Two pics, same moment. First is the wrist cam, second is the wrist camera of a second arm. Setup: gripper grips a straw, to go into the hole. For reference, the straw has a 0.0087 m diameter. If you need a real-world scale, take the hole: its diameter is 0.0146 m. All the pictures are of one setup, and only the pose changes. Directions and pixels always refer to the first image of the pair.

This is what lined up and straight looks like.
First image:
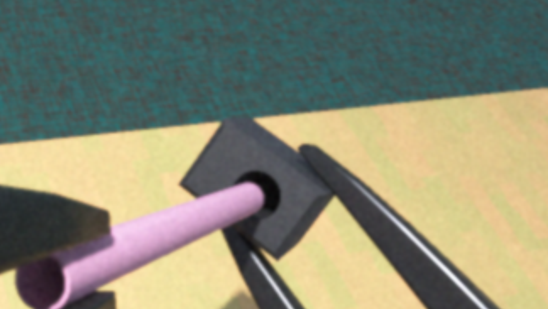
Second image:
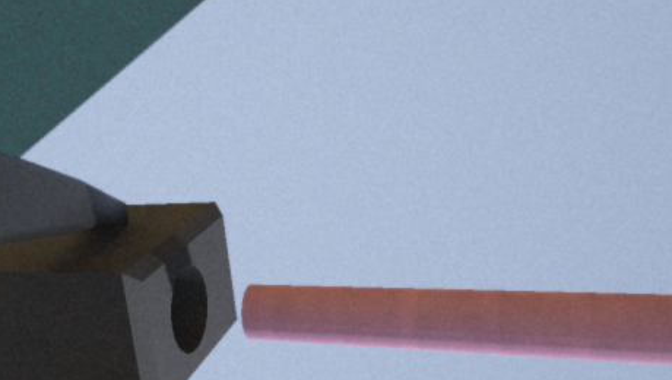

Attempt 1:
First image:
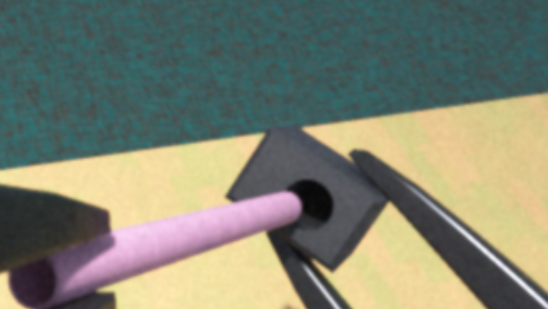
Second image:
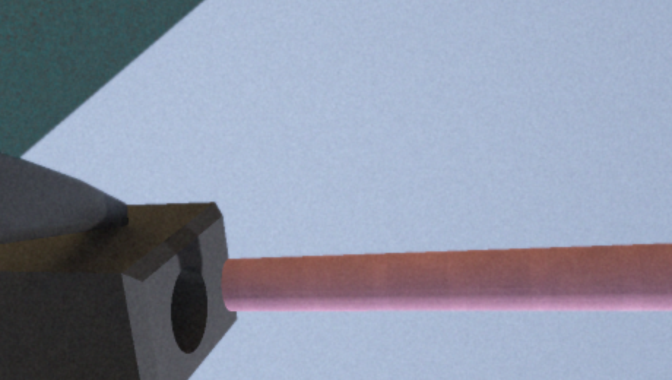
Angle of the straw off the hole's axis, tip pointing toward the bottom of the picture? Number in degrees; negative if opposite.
+0.6
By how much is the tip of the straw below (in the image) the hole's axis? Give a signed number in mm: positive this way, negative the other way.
+0.4
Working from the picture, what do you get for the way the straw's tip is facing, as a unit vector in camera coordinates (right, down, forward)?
[0.47, 0.00, 0.88]
